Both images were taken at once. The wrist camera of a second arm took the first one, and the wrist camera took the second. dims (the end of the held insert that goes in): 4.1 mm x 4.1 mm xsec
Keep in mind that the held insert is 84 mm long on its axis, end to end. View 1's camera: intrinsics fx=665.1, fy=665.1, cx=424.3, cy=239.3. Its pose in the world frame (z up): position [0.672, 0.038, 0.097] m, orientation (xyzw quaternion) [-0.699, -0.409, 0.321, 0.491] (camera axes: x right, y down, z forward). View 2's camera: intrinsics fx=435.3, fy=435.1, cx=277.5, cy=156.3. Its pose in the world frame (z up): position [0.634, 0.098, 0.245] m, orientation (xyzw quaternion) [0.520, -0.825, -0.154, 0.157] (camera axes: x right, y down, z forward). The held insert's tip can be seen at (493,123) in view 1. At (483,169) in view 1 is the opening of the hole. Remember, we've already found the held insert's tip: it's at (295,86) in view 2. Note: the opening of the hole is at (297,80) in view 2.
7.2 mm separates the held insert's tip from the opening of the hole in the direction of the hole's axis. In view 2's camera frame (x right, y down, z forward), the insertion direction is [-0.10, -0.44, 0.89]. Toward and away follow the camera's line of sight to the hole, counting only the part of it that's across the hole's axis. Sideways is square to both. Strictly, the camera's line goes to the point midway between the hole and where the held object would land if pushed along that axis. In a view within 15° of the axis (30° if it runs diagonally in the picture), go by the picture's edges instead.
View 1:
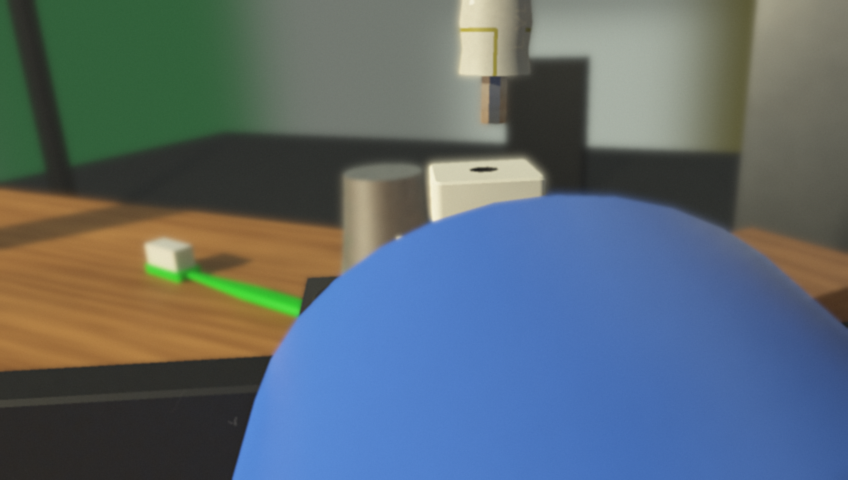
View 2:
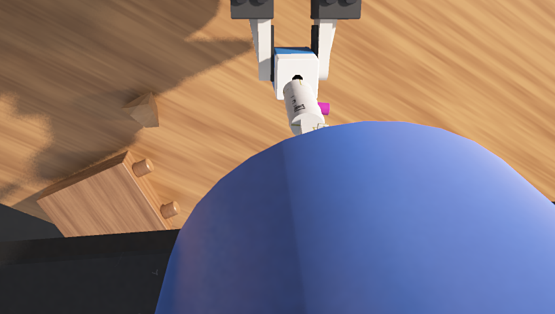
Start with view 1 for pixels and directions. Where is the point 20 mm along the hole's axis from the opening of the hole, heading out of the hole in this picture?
(481,38)

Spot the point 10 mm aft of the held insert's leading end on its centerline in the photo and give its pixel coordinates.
(495,57)

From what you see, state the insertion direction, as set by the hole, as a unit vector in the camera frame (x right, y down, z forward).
[0.04, 0.96, 0.29]

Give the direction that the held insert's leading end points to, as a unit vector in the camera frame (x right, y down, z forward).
[0.00, 0.96, 0.29]

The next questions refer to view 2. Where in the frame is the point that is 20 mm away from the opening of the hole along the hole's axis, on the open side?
(305,95)

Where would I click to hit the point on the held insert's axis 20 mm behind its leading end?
(300,103)

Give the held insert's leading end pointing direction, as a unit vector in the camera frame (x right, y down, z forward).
[-0.05, -0.44, 0.90]

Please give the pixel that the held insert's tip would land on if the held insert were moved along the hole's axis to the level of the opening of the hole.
(293,80)

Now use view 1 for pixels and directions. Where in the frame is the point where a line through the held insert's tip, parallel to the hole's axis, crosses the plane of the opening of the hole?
(493,168)

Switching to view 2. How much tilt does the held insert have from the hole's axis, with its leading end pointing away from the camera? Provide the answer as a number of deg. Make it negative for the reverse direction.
1

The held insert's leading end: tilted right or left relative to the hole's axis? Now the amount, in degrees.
2 degrees right

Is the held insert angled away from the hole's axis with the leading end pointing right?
Yes

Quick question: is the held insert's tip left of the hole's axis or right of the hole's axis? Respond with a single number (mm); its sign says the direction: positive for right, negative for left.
-1.6

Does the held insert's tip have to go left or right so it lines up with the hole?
Right
